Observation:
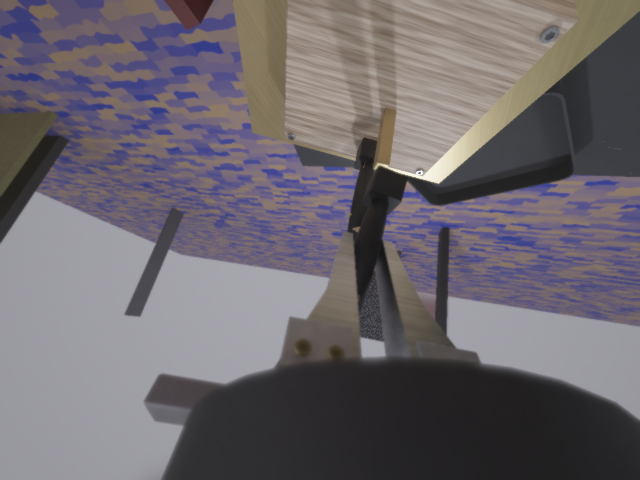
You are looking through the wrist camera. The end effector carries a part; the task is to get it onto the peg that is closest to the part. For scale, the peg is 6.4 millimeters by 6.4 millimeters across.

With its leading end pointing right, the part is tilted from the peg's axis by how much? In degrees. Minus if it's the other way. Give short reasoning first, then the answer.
Leading end at x=387, y=179
50 mm back along its center line: x=358, y=272
If it were straight, that would be at x=374, y=278
The difference has a component of 16.8 px left
At about 2.41 px/mm, that's 16.8 / 2.41 = 7.0 mm
Its tail end leans asin(7.0 / 50) = 8° that way, so its leading end points right
So: +8
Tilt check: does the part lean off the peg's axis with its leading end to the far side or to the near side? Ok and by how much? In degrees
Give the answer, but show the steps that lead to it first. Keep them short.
Leading end at x=387, y=179
50 mm back along its center line: x=358, y=272
If it were straight, that would be at x=374, y=278
The difference has a component of 1.5 px to the near side
At about 0.54 px/mm, that's 1.5 / 0.54 = 2.8 mm
Its tail end leans asin(2.8 / 50) = 3° that way, so its leading end points to the far side
So: far side, 3°
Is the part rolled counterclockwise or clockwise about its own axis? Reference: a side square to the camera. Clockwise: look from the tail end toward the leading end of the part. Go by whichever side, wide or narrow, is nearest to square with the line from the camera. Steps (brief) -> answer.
Across its leading end, its midline runs from x=373, y=173 to x=401, y=184
Square to the camera, that would run from x=372, y=175 to x=402, y=182
So it's rolled about 13° clockwise
So: clockwise
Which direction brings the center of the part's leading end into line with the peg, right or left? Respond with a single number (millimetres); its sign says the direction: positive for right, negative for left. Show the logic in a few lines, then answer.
Leading end at x=387, y=179, peg at x=381, y=167
Gap along the axis ≈ 7.7 mm
Pushed straight on, it lands at x=389, y=166
Its miss has a component of 7.9 px right
Scale that way ≈ 2.03 px/mm
Offset = 7.9 / 2.03 = 3.9 mm
So: -3.9
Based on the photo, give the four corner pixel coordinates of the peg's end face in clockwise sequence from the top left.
x=378, y=162, x=388, y=165, x=384, y=171, x=374, y=169
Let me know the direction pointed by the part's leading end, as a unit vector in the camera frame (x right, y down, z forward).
[0.34, -0.88, 0.34]
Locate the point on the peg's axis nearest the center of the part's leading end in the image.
x=379, y=180
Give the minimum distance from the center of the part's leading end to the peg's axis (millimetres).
4.1 mm
